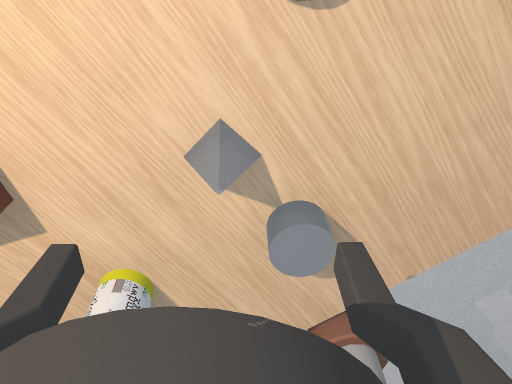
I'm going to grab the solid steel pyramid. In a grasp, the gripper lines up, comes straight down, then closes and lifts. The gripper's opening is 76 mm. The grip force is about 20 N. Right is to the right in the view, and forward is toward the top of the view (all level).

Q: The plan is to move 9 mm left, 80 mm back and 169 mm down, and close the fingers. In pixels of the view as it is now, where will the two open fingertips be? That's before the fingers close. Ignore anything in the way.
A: (171, 195) and (269, 195)

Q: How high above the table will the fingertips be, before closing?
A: 45 mm

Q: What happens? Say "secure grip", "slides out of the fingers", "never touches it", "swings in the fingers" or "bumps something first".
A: slides out of the fingers

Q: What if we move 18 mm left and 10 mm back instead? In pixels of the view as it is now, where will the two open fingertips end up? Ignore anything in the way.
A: (28, 284) and (273, 281)

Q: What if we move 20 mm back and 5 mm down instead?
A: (100, 294) and (326, 292)
